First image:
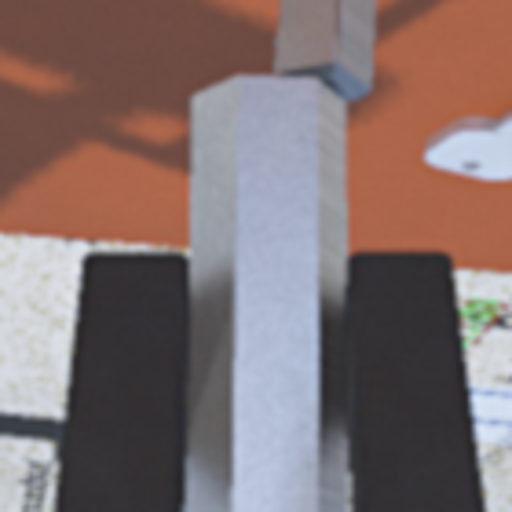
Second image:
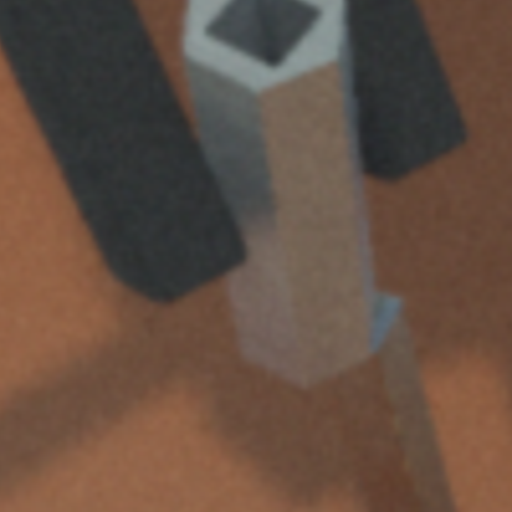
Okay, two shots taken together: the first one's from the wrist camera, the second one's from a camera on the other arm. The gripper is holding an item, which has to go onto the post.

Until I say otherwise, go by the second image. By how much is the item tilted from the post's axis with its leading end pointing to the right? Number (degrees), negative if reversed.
-5.4
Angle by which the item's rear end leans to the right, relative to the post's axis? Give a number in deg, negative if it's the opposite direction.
5.4
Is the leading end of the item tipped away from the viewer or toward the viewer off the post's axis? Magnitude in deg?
3.9 degrees away
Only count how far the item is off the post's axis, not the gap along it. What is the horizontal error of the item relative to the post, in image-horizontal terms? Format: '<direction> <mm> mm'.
left 4 mm
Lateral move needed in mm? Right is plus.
4 mm
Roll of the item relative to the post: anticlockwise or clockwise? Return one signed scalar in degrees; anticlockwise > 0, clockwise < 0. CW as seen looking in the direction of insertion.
-9.6
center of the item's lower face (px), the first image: [269, 96]
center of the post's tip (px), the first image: [322, 93]
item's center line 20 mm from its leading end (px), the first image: [267, 329]
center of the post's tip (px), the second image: [354, 311]
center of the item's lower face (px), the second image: [309, 328]
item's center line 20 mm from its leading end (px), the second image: [289, 191]
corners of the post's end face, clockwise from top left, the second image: [340, 281], [393, 296], [369, 341], [316, 327]
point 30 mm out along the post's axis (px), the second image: [288, 86]
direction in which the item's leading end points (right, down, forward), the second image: [-0.06, 0.48, 0.88]
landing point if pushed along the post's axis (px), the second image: [311, 334]
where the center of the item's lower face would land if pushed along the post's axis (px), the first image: [270, 87]
